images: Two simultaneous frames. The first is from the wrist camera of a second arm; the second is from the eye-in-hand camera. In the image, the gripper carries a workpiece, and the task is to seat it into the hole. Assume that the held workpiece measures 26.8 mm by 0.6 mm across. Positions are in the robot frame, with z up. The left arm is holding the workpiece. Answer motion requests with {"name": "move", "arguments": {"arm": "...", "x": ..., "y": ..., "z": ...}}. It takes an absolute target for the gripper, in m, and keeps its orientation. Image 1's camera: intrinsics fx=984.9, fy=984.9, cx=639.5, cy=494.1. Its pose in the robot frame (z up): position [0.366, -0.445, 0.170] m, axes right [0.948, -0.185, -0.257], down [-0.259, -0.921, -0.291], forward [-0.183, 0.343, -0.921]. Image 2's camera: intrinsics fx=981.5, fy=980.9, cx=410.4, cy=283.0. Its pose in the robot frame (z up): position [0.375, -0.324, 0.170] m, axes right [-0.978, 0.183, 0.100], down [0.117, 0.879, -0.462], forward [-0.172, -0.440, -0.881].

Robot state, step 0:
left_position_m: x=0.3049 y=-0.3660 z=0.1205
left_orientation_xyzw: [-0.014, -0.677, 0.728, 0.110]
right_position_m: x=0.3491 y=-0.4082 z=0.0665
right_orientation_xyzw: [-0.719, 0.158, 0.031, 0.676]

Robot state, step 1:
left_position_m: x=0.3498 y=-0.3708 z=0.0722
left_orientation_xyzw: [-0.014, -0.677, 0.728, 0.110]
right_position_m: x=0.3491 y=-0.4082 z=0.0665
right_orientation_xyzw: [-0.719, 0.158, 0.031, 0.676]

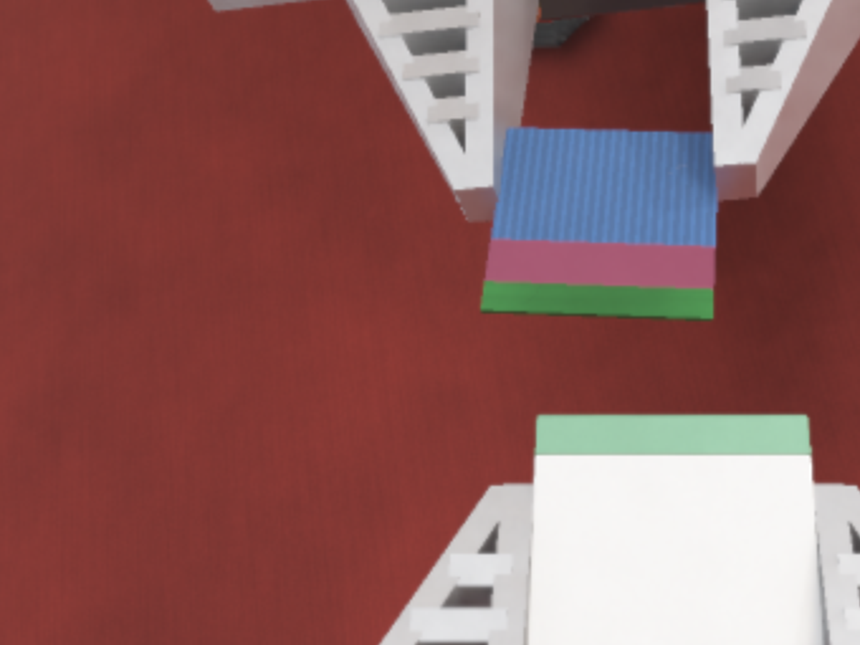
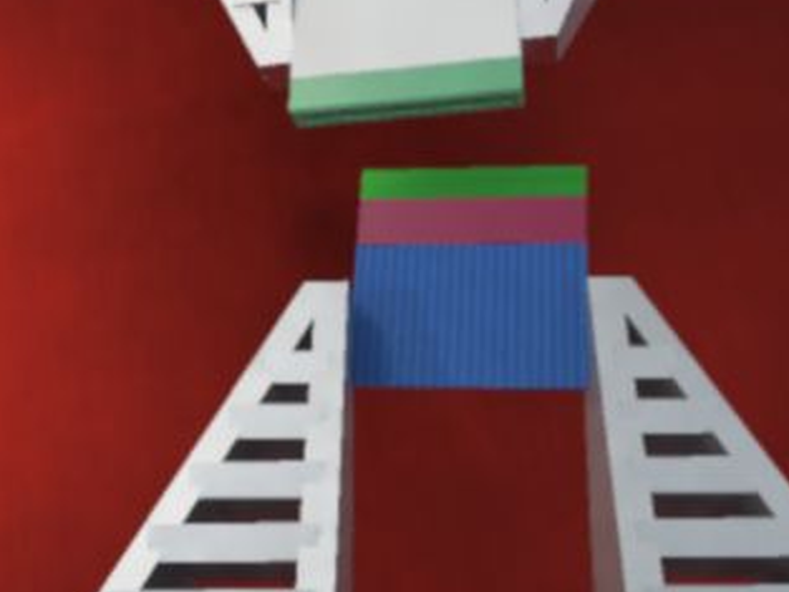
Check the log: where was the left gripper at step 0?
x=0.3049 y=-0.3660 z=0.1205

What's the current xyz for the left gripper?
x=0.3498 y=-0.3708 z=0.0722

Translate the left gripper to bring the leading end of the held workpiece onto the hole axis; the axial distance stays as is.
{"name": "move", "arguments": {"arm": "left", "x": 0.3570, "y": -0.3725, "z": 0.0663}}

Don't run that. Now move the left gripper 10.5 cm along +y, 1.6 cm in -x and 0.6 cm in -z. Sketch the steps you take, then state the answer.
Now at x=0.3498 y=-0.3708 z=0.0722
Move by x=-0.0160 y=0.1050 z=-0.0060
x: 0.3498 - 0.0160 = 0.3338
y: -0.3708 + 0.1050 = -0.2658
z: 0.0722 - 0.0060 = 0.0662
So: {"name": "move", "arguments": {"arm": "left", "x": 0.3338, "y": -0.2658, "z": 0.0662}}
